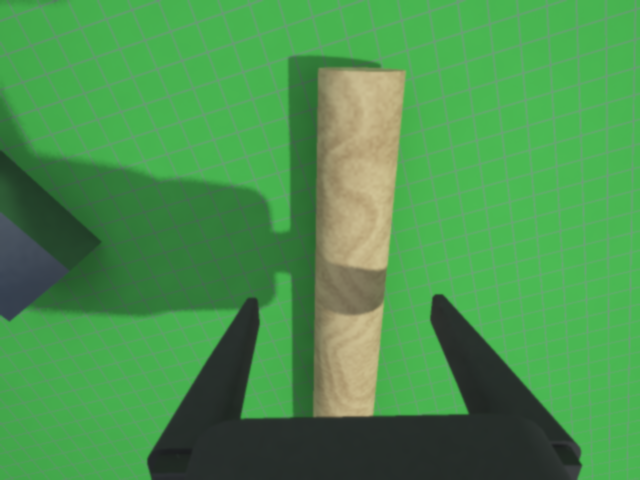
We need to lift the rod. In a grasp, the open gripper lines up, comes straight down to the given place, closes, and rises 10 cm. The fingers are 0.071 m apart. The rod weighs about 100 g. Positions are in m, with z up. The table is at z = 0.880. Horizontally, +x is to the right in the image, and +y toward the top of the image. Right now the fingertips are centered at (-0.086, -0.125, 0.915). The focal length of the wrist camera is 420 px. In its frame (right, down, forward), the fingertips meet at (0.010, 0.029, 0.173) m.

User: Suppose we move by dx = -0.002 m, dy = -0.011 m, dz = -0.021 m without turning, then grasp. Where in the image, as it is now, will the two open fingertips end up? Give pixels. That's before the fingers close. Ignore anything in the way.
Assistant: (262, 305) and (413, 302)

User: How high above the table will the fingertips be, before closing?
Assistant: 0.014 m

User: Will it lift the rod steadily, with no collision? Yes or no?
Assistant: Yes

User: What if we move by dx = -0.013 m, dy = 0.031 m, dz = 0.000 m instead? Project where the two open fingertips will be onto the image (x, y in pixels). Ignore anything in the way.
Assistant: (218, 242) and (405, 238)

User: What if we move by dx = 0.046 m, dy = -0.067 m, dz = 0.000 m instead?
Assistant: (363, 427) and (511, 424)
